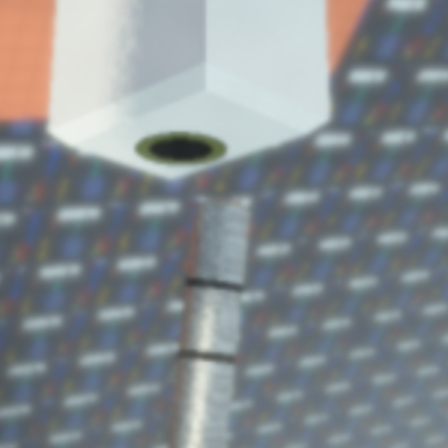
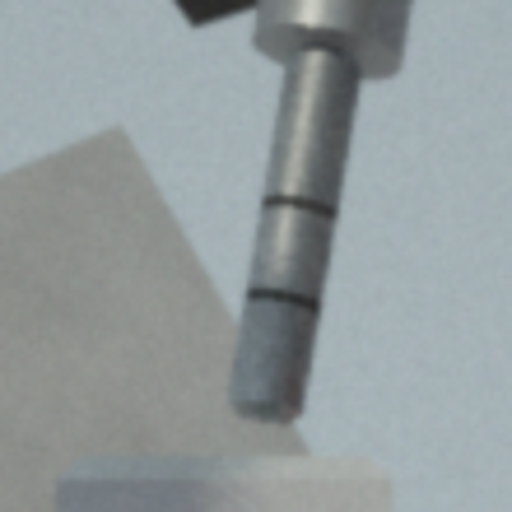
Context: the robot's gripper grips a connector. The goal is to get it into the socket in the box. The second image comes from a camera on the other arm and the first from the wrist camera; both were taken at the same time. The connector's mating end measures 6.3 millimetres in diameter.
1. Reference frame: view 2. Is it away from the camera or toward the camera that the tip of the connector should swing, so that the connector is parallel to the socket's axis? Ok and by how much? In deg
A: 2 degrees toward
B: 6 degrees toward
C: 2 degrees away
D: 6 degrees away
C

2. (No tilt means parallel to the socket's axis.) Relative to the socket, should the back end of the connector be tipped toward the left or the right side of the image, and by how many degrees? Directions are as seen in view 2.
Toward the left side, 10 degrees

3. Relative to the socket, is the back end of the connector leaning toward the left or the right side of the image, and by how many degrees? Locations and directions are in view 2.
Toward the right side, 10 degrees

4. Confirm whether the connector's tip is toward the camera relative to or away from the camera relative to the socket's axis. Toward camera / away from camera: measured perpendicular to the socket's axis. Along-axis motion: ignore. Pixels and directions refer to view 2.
Away

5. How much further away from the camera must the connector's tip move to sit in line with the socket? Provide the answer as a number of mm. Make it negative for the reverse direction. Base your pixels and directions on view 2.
-7.2
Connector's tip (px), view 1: (223,201)
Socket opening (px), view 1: (180,149)
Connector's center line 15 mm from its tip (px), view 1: (208,337)
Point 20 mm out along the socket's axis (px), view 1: (178,335)
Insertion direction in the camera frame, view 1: [0.01, -0.93, 0.36]
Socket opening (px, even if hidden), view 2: (256,463)
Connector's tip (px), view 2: (262,419)
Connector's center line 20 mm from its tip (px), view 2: (305,175)
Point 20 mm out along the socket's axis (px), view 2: (255,200)
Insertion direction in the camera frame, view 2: [0.00, 1.00, 0.05]
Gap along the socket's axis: 4.0 mm
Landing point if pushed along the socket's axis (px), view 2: (263,468)
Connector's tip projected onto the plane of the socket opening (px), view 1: (222,167)
